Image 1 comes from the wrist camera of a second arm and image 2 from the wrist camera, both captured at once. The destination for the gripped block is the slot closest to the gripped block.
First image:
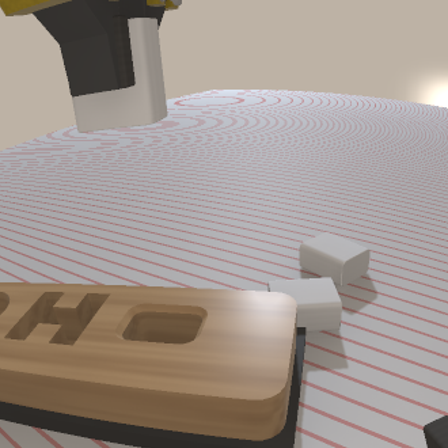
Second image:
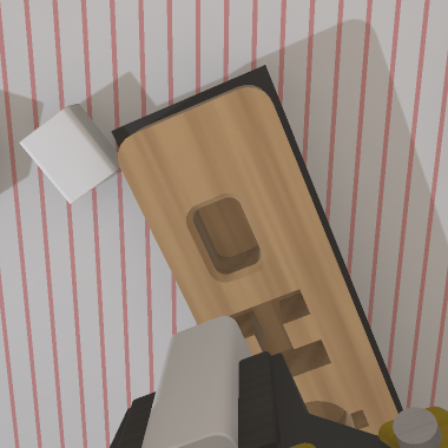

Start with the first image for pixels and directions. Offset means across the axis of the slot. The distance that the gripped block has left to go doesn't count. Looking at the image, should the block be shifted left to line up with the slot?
No
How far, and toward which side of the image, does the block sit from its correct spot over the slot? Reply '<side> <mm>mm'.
left 1.0mm
